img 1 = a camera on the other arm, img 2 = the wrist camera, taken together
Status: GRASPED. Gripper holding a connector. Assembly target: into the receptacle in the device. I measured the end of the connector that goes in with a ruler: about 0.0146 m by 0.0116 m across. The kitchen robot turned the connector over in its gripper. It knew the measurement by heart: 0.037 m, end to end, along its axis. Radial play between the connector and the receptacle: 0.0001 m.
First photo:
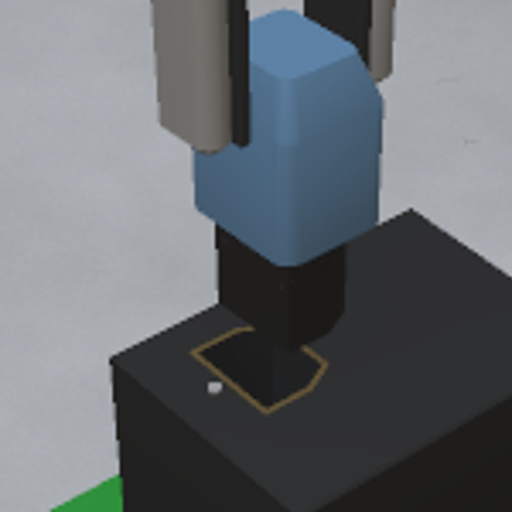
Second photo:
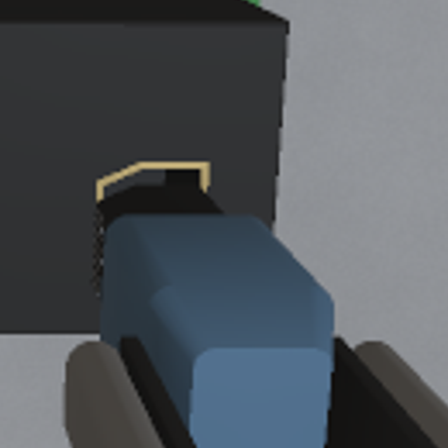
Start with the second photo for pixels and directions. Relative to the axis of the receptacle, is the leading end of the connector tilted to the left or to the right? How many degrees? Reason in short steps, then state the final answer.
Leading end at (143, 242)
30 mm back along its center line: (230, 377)
If it were straight, that would be at (234, 366)
The difference has a component of 2.4 px to the left
At about 10.99 px/mm, that's 2.4 / 10.99 = 0.2 mm
Its back end leans asin(0.2 / 30) = 0° that way
Answer: 0°
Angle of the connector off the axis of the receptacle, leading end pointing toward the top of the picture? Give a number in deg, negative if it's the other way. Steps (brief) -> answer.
Leading end at (143, 242)
30 mm back along its center line: (230, 377)
If it were straight, that would be at (234, 366)
The difference has a component of 11.1 px toward the bottom of the picture
At about 10.27 px/mm, that's 11.1 / 10.27 = 1.1 mm
Its back end leans asin(1.1 / 30) = 2° that way, so its leading end points toward the top of the picture
Answer: 2
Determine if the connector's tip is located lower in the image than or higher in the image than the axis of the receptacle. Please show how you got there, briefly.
Leading end at (143, 242), receptacle at (150, 225)
Gap along the axis ≈ 7.6 mm
Pushed straight in, it lands at (126, 218)
Its miss has a component of 7.1 px toward the top of the picture
Scale that way ≈ 7.78 px/mm
Offset = 7.1 / 7.78 = 0.9 mm
Answer: higher
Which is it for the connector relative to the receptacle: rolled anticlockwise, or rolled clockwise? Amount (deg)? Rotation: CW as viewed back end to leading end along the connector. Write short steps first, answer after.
Across its leading end, its midline runs from (93, 242) to (193, 242)
Matched to the receptacle, that would run from (93, 241) to (193, 242)
So it's rolled about 0°
Answer: 0°
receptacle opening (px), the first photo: (265, 363)
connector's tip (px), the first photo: (286, 312)
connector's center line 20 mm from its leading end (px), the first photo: (286, 176)
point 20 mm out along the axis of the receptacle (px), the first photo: (265, 237)
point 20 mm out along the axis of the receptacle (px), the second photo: (202, 294)
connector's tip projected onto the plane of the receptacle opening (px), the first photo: (285, 357)
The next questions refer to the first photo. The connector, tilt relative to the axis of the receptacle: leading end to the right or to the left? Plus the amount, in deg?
1° right
